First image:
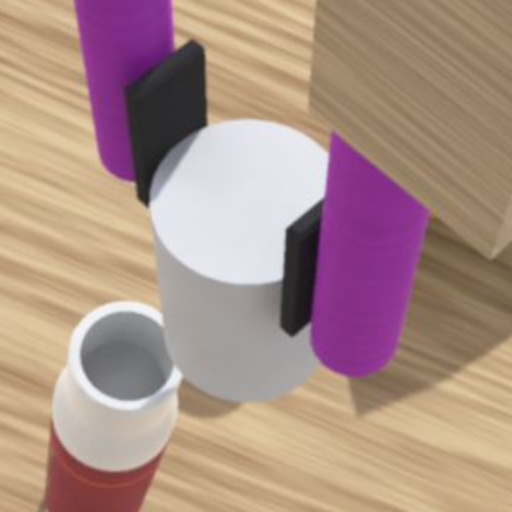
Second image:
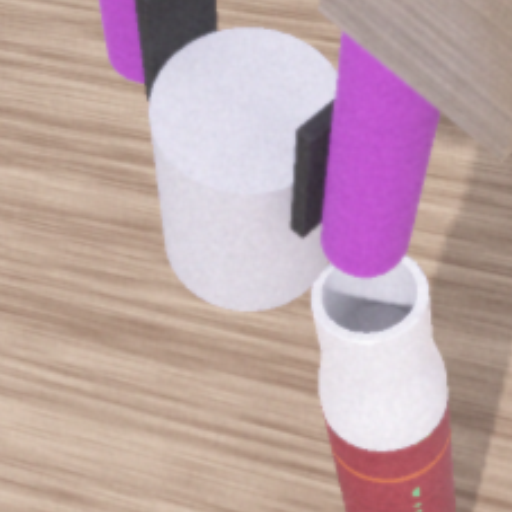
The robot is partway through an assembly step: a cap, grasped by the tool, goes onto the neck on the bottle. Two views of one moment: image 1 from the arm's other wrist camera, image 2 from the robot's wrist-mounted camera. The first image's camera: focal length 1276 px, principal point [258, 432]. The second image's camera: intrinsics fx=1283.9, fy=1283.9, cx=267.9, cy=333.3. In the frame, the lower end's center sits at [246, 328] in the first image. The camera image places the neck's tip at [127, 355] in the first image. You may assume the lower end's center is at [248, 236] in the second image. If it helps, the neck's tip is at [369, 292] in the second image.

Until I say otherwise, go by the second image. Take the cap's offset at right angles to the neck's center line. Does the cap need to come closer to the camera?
Yes.
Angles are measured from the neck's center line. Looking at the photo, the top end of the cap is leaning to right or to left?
right
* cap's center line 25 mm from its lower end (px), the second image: [248, 126]
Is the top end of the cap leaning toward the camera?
Yes
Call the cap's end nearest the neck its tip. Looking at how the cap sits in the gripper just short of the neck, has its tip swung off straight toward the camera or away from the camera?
Its tip has swung 10° away from the camera.
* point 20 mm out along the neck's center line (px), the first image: [140, 302]
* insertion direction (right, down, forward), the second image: [0.15, 0.55, 0.82]
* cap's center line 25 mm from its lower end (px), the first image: [248, 217]
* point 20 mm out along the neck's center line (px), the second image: [355, 199]
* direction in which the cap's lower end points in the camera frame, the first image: [-0.01, 0.42, 0.91]
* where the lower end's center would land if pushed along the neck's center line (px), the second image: [265, 300]
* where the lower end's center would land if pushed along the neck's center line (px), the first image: [229, 363]
